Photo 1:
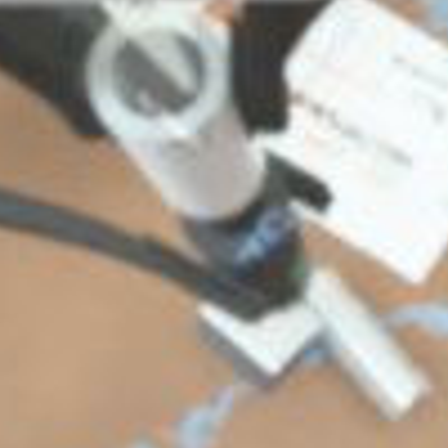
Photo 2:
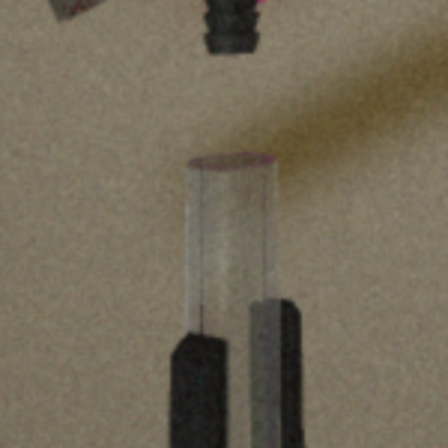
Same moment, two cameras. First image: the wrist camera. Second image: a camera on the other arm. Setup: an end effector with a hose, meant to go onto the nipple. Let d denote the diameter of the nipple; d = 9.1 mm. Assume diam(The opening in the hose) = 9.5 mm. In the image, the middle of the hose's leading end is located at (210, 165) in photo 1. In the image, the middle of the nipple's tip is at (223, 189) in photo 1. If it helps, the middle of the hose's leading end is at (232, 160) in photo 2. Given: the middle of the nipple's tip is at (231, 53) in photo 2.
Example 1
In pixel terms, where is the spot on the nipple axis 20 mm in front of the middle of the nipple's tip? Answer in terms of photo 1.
(206, 159)
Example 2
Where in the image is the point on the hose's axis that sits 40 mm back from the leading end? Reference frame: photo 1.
(163, 81)
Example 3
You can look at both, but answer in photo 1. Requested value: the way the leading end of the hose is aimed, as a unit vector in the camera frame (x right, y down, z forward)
[-0.05, 0.23, 0.97]
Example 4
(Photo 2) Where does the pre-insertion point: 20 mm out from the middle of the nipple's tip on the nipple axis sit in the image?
(232, 186)
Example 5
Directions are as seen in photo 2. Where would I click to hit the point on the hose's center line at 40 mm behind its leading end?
(233, 438)
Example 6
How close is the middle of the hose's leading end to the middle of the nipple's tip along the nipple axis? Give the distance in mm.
16.2 mm
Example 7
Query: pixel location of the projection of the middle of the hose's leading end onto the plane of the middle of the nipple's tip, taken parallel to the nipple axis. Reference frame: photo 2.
(231, 53)
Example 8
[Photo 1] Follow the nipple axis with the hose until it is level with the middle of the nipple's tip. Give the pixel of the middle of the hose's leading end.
(223, 189)
